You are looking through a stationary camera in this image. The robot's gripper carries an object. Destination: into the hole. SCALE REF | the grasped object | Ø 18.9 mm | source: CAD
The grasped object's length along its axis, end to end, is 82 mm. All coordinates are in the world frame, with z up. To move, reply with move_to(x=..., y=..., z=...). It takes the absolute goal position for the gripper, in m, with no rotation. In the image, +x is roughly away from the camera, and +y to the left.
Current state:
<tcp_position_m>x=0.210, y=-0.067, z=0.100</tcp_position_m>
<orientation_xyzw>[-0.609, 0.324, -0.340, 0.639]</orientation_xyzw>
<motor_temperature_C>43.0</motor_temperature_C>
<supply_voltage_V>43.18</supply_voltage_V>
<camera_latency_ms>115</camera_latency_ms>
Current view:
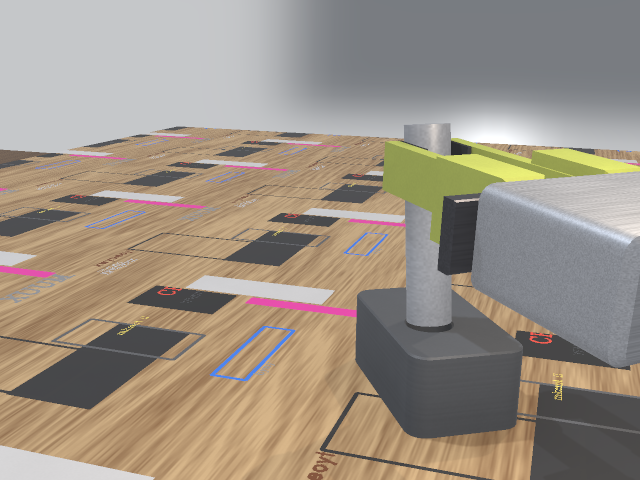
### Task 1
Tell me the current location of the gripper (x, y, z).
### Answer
x=0.210, y=-0.067, z=0.100
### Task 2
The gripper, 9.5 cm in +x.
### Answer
move_to(x=0.305, y=-0.067, z=0.100)
